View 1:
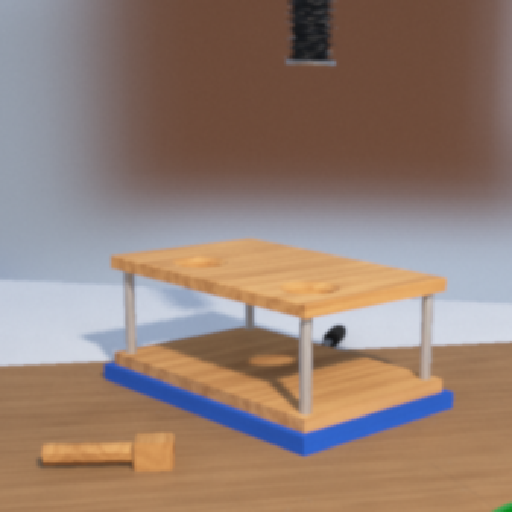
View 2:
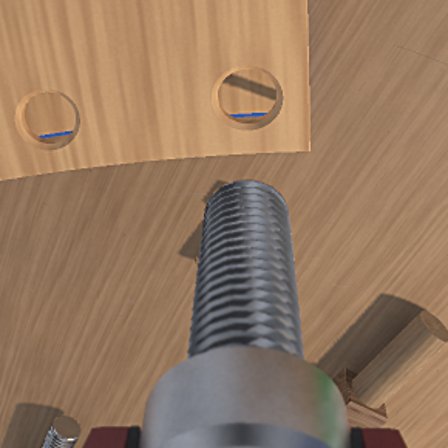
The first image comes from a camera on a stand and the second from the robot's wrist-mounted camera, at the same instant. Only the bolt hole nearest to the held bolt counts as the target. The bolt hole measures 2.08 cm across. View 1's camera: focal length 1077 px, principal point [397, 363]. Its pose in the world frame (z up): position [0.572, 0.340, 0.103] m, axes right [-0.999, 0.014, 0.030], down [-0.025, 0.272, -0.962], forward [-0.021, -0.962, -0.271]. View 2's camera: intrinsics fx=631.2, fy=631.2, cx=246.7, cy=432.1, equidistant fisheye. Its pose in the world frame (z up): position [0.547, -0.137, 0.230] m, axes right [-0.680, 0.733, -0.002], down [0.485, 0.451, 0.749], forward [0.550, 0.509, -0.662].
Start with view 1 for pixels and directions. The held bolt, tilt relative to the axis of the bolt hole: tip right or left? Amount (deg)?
0°
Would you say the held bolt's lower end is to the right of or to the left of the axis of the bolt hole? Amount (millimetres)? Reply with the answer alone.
left, 0.1 mm
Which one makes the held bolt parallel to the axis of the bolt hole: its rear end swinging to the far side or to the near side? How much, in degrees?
0°
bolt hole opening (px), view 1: [309, 287]
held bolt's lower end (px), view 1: [310, 64]
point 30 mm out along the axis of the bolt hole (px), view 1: [309, 213]
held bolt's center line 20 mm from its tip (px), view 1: [311, 9]
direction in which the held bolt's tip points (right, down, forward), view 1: [-0.03, 0.96, 0.27]
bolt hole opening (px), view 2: [247, 98]
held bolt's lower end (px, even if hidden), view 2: [246, 215]
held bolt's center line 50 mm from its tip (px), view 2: [245, 358]
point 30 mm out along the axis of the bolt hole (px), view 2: [247, 128]
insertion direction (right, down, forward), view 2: [0.00, -0.75, 0.66]
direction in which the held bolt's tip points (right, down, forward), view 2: [0.00, -0.75, 0.66]
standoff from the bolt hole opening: 86.8 mm
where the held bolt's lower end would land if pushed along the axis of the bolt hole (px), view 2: [247, 98]
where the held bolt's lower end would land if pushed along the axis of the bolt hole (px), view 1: [308, 287]
